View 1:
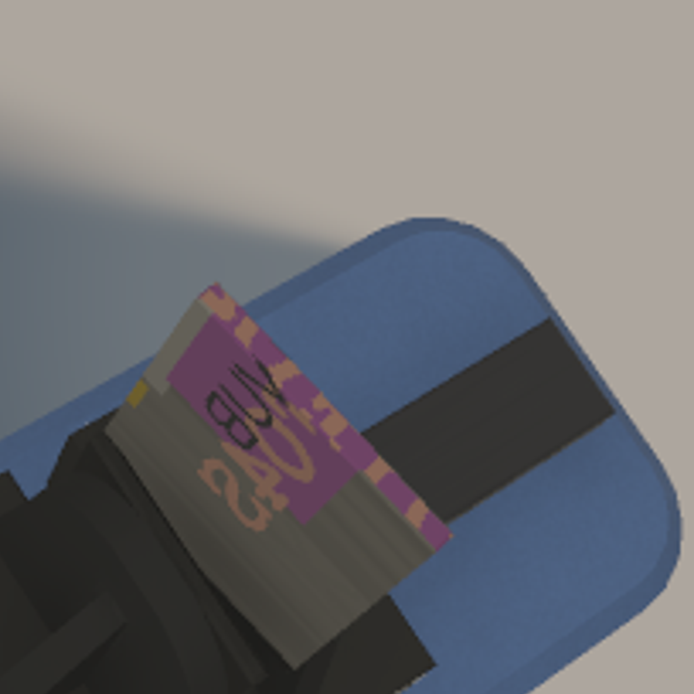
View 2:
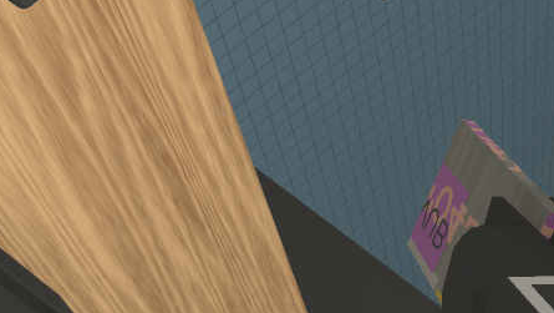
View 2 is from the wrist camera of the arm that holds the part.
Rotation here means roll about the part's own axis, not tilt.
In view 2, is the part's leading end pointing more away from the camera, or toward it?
away

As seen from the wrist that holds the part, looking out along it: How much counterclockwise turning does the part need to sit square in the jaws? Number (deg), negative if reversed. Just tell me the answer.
+10

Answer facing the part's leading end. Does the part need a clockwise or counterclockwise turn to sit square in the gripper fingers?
clockwise

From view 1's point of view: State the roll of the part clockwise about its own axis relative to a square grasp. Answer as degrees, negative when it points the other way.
-10

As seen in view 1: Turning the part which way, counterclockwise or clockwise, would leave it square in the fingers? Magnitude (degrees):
clockwise, 10°
